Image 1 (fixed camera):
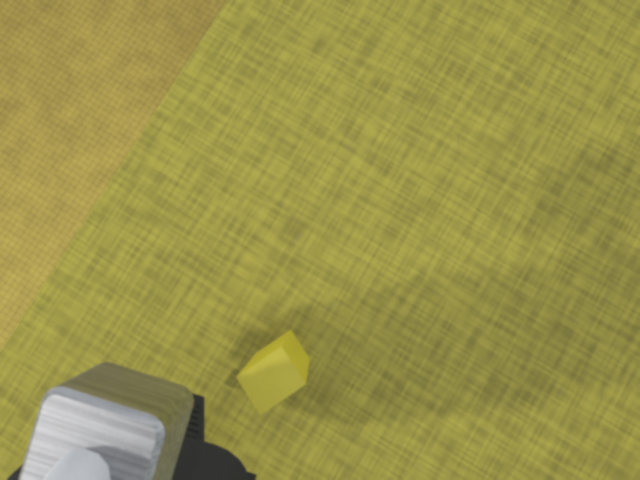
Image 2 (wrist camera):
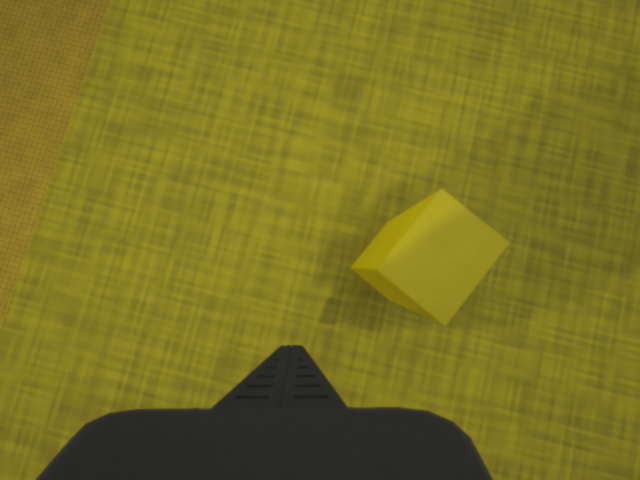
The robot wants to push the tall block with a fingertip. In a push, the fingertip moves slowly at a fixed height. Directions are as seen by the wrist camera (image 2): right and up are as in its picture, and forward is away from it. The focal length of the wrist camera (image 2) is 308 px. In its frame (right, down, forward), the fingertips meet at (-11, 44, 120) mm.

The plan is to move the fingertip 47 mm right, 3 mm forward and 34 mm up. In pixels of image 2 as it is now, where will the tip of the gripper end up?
(410, 265)

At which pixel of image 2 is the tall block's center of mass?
(407, 258)

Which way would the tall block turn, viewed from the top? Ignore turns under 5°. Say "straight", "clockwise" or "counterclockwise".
counterclockwise

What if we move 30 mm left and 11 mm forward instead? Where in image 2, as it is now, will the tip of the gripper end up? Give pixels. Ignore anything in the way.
(223, 343)

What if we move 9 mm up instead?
(292, 329)

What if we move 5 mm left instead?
(278, 352)
